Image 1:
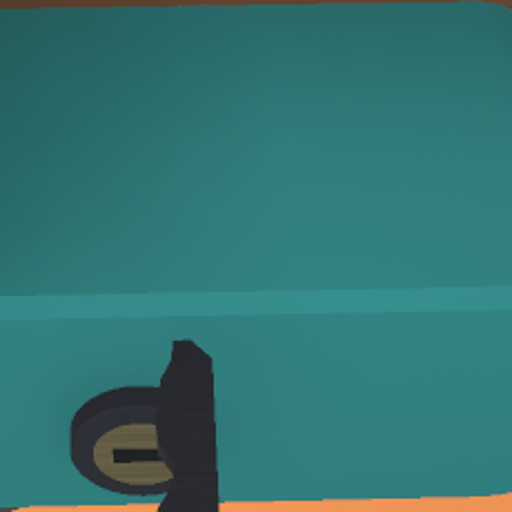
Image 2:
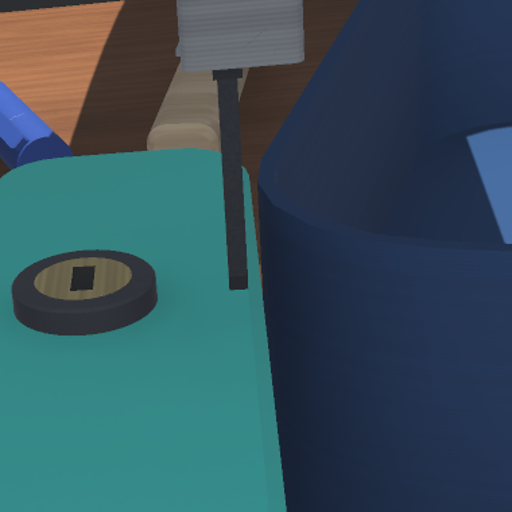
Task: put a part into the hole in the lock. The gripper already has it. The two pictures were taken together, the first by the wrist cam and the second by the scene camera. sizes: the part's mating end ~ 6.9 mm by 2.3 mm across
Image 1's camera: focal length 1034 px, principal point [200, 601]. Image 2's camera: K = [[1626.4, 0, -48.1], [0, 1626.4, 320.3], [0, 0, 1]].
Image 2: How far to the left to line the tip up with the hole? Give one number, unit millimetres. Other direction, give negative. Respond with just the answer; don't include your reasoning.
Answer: 19.8

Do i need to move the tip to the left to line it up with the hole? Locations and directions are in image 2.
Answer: Yes

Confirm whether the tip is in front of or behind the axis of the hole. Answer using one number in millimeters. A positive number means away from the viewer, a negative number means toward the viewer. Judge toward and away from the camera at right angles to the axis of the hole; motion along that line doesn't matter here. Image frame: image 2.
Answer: -6.5

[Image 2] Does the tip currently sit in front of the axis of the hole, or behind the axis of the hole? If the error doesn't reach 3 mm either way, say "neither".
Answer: In front
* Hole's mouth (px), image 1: [141, 455]
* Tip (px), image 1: [181, 347]
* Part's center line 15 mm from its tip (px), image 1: [184, 448]
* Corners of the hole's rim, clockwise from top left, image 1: [112, 448], [169, 447], [170, 461], [113, 462]
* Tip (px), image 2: [238, 286]
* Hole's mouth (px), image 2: [82, 278]
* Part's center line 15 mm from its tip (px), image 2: [232, 176]
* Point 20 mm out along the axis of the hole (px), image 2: [68, 135]
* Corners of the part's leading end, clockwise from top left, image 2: [228, 283], [247, 282], [248, 289], [229, 290]
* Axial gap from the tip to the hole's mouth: 0.2 mm
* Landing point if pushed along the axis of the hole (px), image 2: [238, 287]
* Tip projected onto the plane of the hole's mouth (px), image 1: [181, 346]

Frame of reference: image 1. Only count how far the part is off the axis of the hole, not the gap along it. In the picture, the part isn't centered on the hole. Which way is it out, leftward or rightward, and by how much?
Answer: Rightward, 5.2 mm

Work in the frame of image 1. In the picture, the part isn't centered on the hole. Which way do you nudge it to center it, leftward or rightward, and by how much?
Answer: Leftward, 5.2 mm
